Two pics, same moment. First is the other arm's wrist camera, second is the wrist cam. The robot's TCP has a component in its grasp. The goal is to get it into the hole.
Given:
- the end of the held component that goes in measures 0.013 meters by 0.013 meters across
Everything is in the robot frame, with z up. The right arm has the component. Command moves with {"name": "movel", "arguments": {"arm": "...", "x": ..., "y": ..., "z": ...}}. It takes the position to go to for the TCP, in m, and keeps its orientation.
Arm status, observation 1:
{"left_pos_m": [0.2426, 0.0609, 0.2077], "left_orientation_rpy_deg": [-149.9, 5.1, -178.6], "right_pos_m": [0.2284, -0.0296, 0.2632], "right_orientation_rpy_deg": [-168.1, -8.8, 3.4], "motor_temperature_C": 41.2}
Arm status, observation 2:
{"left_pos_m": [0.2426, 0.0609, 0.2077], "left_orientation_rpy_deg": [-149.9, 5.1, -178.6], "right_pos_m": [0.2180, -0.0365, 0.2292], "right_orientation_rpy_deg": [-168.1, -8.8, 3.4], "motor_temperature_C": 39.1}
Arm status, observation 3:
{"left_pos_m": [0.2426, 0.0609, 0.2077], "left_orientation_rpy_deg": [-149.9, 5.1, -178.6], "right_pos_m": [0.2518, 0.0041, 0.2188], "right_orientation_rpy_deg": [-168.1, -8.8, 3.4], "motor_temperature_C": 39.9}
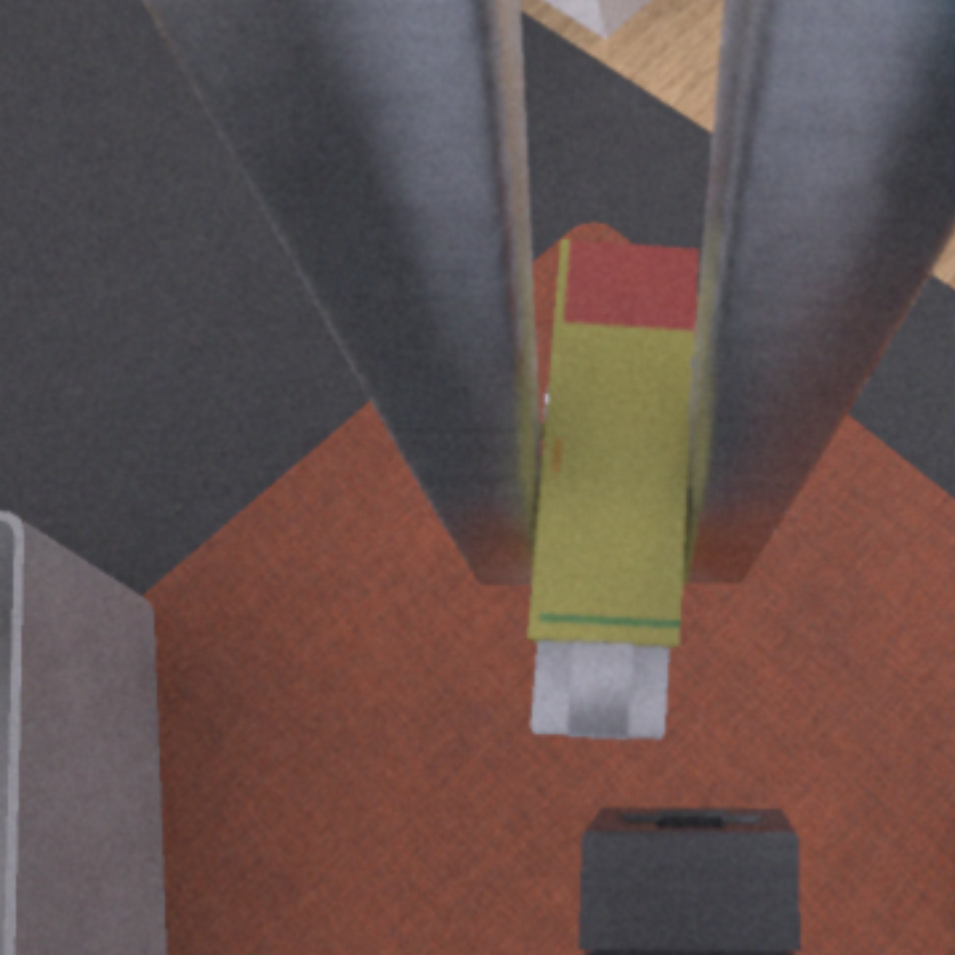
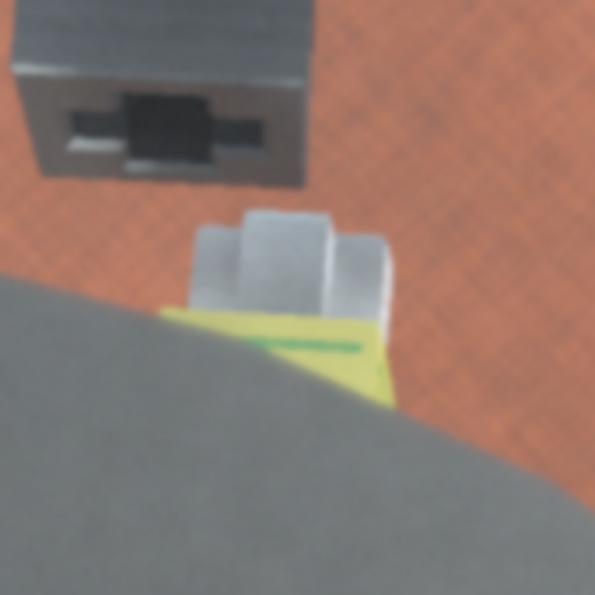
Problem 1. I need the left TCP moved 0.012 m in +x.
{"name": "movel", "arguments": {"arm": "left", "x": 0.2546, "y": 0.0609, "z": 0.2077}}
